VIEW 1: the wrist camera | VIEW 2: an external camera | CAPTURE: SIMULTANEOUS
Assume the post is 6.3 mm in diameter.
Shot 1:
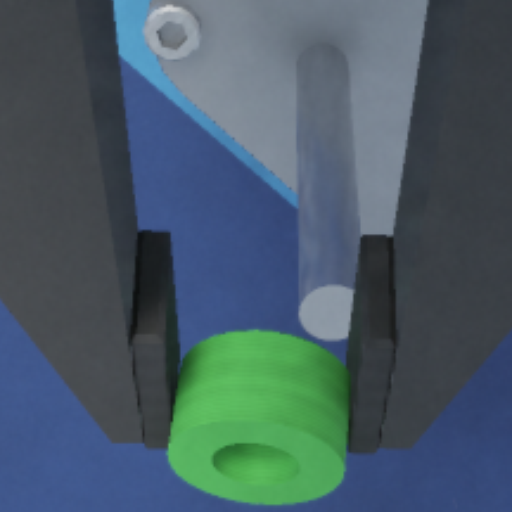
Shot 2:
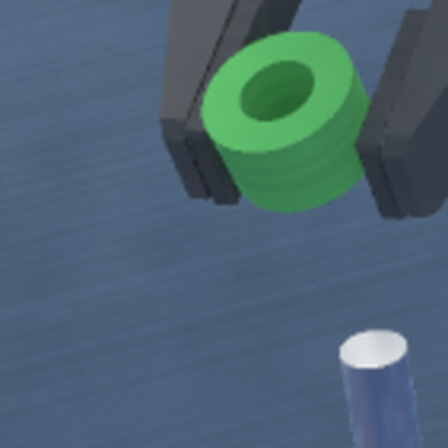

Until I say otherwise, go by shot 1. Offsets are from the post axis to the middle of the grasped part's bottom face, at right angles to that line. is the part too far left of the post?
yes

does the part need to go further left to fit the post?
no

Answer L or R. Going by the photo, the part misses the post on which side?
L

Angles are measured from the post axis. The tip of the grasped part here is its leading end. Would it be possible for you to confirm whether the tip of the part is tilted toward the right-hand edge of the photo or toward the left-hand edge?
It is tilted toward the right-hand edge.

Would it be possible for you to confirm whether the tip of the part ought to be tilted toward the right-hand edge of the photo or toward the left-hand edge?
It ought to be tilted toward the left-hand edge.

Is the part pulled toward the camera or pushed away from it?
pulled

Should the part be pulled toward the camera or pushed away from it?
pushed

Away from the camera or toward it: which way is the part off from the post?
toward

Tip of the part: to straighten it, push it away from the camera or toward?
Away

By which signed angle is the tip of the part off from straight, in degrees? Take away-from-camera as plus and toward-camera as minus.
-20°

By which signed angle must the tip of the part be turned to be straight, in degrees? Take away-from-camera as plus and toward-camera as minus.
+20°
